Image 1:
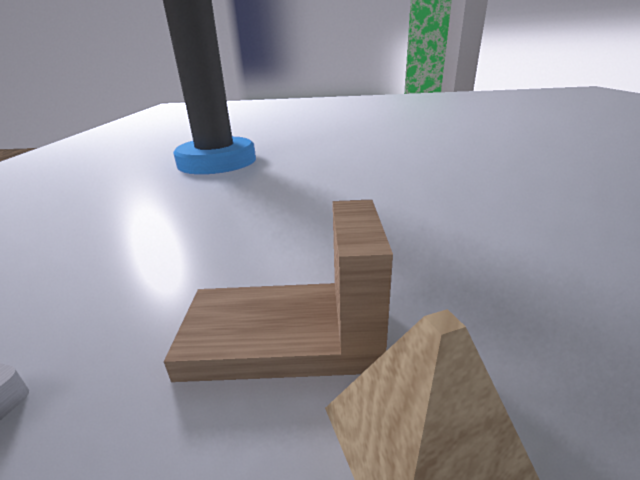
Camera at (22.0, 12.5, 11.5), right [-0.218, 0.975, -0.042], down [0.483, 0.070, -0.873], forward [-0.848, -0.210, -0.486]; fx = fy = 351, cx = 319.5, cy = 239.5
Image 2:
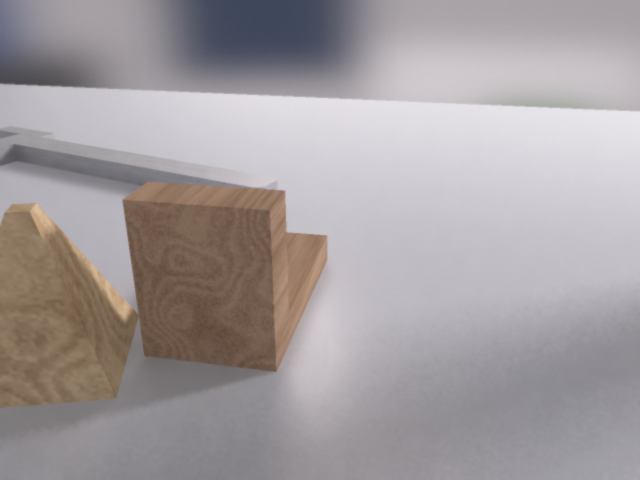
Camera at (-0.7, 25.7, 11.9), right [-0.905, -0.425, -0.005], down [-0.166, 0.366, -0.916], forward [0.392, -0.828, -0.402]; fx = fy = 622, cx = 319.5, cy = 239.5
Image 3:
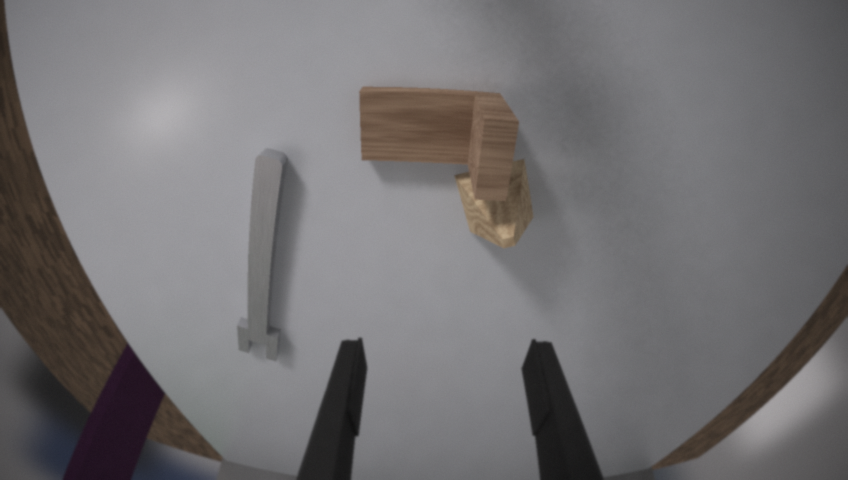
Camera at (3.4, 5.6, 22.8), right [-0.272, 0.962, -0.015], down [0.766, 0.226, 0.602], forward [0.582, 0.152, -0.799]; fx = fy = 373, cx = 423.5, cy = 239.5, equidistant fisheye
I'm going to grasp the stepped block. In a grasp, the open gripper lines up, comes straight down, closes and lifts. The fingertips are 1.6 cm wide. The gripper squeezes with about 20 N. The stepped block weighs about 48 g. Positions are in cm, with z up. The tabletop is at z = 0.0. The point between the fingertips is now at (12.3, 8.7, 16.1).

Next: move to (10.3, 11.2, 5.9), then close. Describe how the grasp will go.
The fingers miss it, and close on air.

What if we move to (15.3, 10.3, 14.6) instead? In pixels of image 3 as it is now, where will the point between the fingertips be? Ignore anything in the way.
(458, 373)

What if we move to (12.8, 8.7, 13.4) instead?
(440, 304)

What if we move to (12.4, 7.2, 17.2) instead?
(394, 379)

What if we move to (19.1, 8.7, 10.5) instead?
(403, 340)

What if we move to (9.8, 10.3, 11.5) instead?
(504, 219)

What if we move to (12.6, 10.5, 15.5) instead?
(495, 353)

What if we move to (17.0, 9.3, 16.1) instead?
(422, 420)

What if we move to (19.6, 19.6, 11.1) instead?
(571, 377)
